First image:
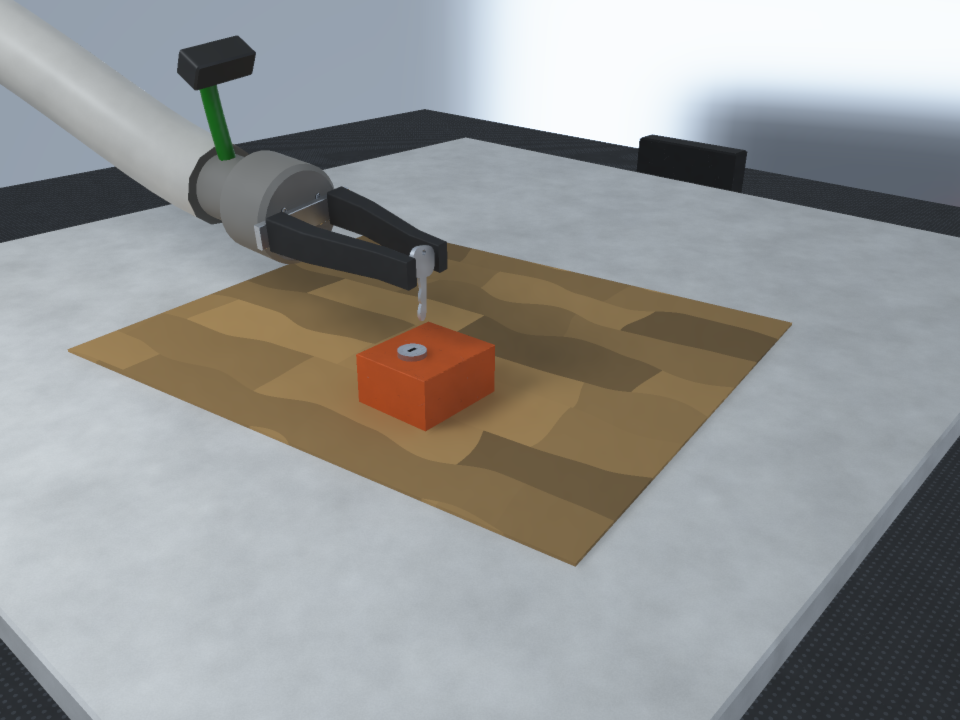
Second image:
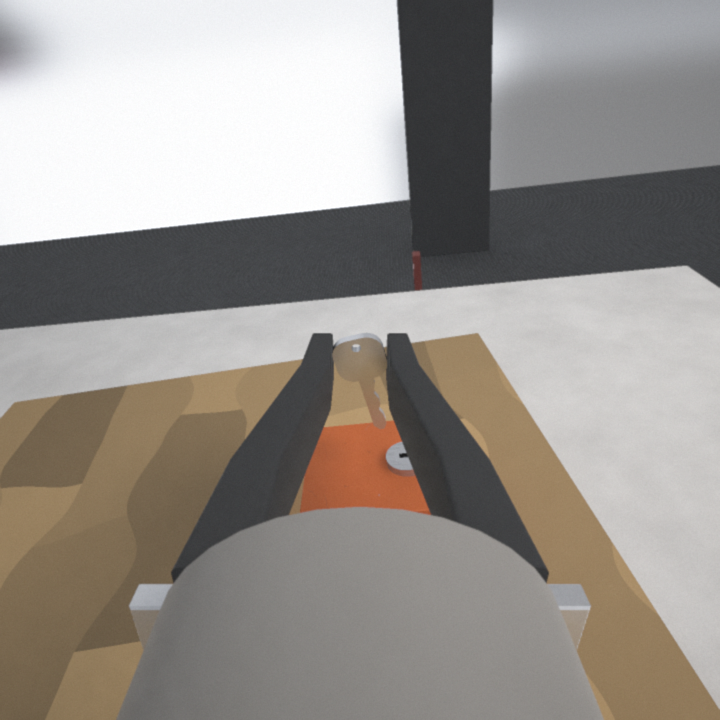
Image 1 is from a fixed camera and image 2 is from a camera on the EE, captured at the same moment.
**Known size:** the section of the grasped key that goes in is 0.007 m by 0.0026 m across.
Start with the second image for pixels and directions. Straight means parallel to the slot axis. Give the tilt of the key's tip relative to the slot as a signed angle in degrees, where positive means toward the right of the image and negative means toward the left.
+8°

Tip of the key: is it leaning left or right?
Right.

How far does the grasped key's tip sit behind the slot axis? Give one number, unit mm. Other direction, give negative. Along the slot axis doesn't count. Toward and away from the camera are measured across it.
0.1

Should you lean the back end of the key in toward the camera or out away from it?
away

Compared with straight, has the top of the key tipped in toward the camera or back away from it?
It has tipped 5 degrees in toward the camera.
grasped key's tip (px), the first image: (421, 320)
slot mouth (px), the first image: (412, 349)
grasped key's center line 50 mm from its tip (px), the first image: (422, 251)
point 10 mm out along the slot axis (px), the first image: (411, 337)
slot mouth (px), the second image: (406, 455)
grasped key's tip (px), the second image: (382, 427)
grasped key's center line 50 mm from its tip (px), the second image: (355, 344)
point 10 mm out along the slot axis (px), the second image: (405, 439)
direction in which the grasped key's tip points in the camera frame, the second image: [0.25, 0.78, 0.58]
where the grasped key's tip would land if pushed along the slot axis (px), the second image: (385, 457)
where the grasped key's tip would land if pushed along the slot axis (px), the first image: (422, 345)

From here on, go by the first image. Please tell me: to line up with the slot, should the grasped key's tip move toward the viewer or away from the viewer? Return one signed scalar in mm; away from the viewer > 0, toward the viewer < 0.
-7.6

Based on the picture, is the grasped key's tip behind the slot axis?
yes
